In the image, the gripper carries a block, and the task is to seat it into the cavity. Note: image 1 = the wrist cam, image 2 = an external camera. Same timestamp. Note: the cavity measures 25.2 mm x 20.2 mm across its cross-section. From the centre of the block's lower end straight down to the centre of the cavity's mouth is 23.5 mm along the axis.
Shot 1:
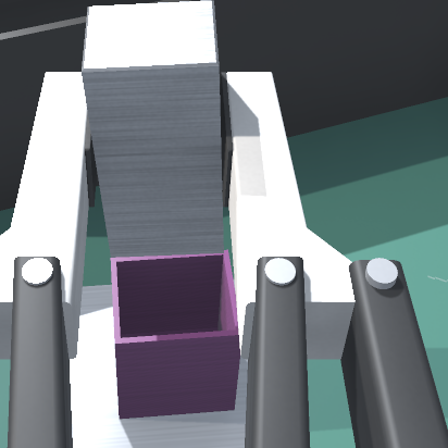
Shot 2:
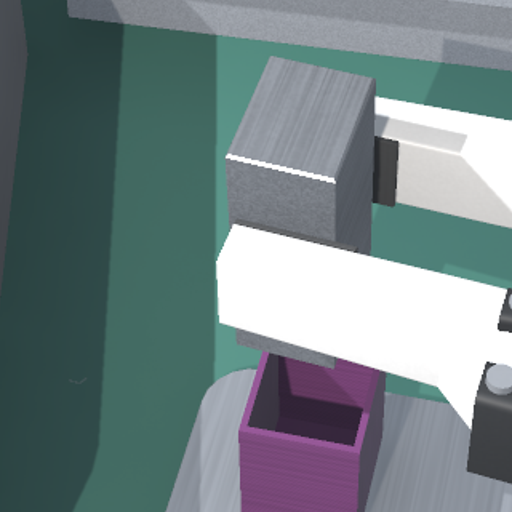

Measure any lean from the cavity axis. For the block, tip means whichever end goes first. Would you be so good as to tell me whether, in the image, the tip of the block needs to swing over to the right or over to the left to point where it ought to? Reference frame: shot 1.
It needs to swing 4° over to the left.

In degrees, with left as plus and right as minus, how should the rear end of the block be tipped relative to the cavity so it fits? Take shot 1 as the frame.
-4°

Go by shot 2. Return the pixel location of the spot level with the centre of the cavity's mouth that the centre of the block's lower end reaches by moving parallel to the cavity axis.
[303, 387]

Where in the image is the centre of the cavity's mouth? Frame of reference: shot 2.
[315, 382]

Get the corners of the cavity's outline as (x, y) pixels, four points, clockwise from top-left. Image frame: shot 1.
[116, 261], [223, 254], [235, 329], [120, 338]

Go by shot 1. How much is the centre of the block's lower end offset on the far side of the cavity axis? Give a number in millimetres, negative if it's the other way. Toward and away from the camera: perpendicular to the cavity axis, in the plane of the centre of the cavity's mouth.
2

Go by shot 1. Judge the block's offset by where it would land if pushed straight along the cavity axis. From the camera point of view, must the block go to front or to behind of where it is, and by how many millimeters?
To front, 2 mm

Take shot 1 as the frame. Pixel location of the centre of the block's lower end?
[167, 221]

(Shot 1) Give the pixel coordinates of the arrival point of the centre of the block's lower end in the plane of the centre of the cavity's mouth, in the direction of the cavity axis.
[166, 288]

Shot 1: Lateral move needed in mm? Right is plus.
2 mm

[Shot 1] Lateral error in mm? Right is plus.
-2 mm

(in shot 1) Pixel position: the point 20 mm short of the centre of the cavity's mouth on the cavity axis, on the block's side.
[175, 238]

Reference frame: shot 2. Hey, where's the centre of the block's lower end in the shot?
[304, 307]

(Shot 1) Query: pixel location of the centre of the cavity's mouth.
[174, 294]

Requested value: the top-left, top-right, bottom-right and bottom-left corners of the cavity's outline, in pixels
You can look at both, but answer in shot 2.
[278, 322], [380, 340], [354, 446], [246, 426]

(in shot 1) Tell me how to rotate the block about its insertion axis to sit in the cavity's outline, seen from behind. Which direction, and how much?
Counterclockwise, 5 degrees

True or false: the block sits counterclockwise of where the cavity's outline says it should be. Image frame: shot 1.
False.

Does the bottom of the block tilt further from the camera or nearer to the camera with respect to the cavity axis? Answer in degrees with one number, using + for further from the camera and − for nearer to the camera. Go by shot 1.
0

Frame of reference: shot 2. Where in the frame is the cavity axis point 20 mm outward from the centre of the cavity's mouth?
[316, 315]
